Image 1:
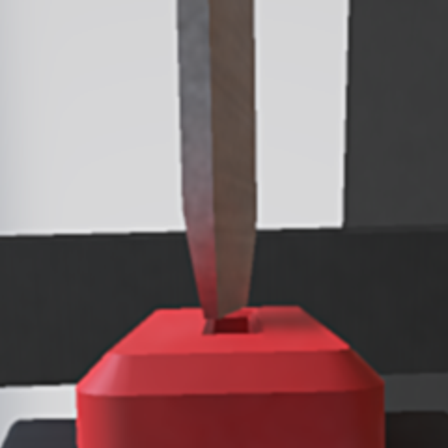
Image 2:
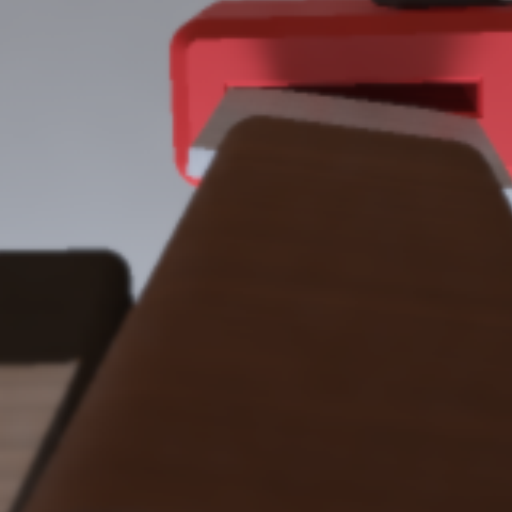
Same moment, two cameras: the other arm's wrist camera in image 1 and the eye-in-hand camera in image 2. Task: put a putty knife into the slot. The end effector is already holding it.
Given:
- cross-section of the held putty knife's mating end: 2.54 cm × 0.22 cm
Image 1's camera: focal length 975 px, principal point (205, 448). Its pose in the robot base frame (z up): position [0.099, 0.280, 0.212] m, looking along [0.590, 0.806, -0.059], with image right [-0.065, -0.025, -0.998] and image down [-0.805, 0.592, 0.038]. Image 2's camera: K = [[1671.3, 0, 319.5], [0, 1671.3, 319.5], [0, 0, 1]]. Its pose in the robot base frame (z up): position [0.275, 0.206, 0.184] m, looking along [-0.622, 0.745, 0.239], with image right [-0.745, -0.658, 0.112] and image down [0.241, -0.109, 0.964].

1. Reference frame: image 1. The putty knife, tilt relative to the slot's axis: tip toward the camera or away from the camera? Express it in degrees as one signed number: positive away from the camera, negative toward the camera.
0
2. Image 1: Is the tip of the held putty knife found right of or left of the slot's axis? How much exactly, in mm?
0 mm
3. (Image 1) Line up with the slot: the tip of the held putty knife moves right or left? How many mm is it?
0 mm
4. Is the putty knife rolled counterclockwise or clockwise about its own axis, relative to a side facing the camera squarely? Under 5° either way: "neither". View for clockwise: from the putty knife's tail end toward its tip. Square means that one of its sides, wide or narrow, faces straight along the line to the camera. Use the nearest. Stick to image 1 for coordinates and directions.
Clockwise
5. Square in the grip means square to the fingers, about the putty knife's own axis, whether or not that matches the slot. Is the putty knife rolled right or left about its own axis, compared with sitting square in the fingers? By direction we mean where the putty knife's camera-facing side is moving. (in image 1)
Left
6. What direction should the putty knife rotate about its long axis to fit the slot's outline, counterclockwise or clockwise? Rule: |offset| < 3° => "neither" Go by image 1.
Counterclockwise
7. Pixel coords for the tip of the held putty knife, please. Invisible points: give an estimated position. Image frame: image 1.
(227, 312)
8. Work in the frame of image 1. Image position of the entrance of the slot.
(232, 320)
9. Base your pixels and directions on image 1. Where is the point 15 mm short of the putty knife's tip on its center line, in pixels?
(223, 125)
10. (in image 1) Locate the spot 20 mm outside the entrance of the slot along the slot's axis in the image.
(227, 68)
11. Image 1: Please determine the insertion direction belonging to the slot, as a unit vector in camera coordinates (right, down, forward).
[0.02, 0.98, 0.20]
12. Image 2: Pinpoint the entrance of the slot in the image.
(353, 100)
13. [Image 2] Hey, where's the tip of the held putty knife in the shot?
(351, 104)
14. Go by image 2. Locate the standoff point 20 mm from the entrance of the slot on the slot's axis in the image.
(354, 124)
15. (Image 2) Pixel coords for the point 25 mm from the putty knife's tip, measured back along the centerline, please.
(352, 136)
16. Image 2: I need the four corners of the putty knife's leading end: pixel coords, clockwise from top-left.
(276, 89), (428, 109), (426, 119), (275, 100)
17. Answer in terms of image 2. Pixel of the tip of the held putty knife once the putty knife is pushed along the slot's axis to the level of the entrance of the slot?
(351, 104)
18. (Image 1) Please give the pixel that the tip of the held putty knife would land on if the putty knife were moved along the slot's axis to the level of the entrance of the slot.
(227, 320)
